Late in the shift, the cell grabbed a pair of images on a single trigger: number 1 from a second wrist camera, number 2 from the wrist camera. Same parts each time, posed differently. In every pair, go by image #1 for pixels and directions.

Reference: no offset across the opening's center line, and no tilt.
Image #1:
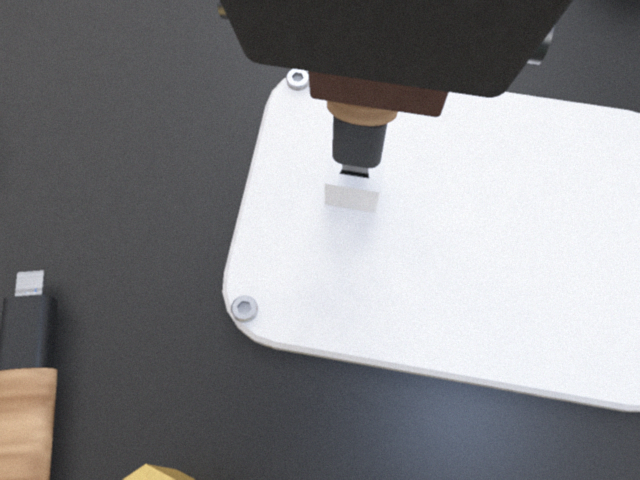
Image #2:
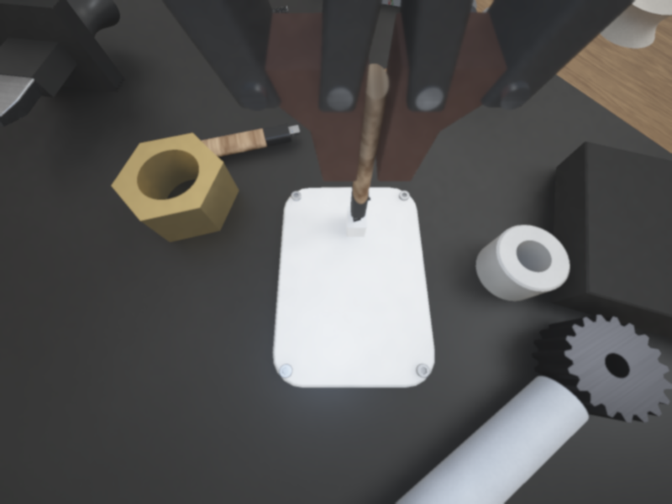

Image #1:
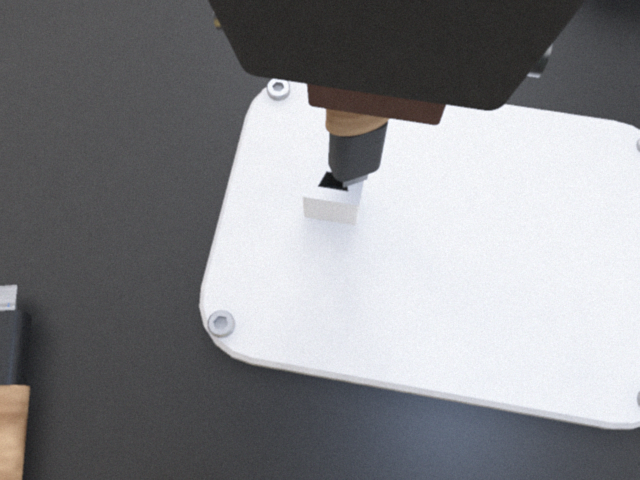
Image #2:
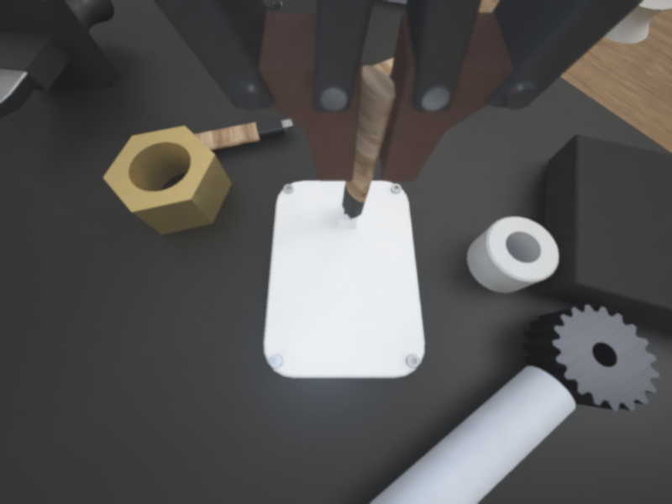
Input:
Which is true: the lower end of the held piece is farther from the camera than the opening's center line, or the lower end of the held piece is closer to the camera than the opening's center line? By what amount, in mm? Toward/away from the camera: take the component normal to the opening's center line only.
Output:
Farther, 0.7 mm
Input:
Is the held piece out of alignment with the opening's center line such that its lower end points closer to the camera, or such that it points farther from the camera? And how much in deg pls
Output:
Closer, 3.2°
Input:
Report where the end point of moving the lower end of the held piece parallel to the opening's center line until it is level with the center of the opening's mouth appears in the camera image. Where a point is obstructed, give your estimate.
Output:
(352, 178)

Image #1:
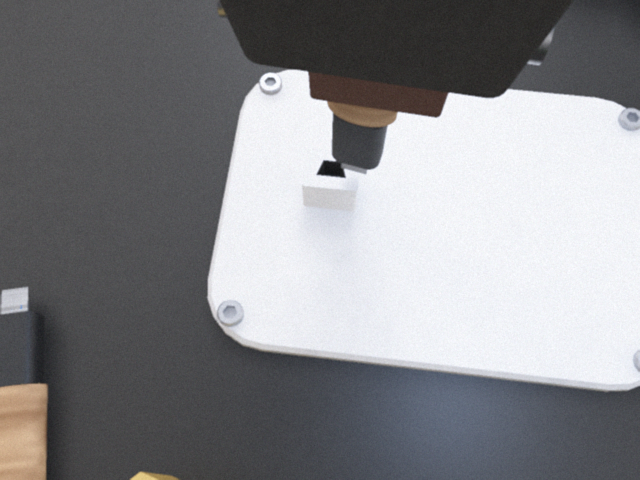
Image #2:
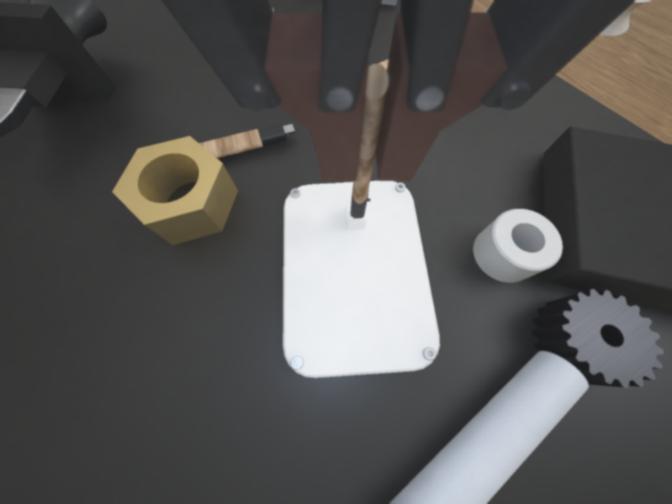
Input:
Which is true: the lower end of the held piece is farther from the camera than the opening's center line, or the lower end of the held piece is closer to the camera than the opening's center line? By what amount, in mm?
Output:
Closer, 0.5 mm
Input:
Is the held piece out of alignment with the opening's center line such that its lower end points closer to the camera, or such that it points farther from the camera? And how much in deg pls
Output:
0.0°
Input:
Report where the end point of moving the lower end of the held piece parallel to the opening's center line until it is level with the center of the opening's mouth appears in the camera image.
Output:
(355, 172)
